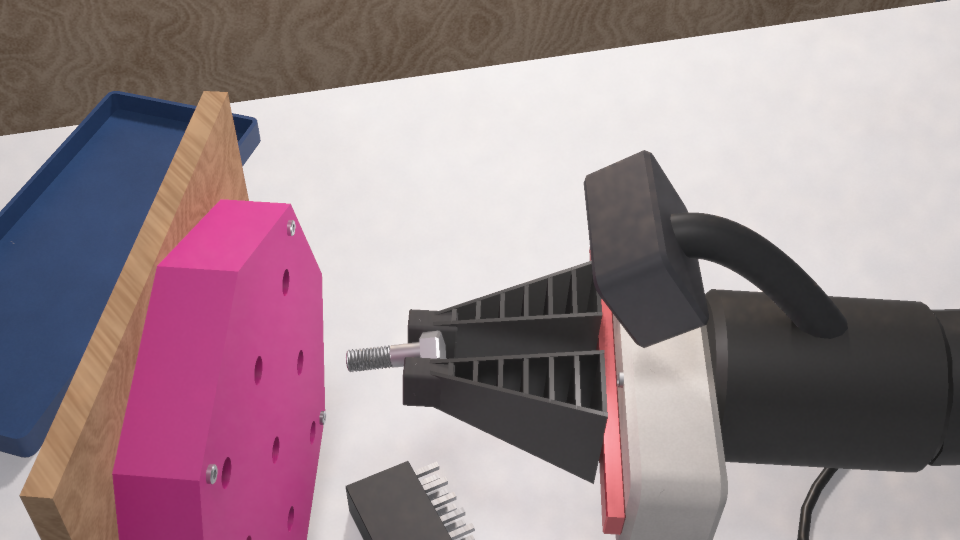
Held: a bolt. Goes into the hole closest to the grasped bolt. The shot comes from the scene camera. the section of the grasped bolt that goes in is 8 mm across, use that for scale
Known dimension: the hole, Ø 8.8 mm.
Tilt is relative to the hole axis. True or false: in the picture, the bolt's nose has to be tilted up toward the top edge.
True
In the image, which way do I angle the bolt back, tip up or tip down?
Tip up
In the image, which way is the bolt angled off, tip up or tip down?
Tip down
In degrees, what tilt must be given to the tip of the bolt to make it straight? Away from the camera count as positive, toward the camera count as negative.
-6°
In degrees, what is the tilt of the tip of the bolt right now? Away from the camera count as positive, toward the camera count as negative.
+6°
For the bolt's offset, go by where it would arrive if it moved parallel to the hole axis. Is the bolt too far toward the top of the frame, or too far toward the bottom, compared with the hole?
Too far toward the top
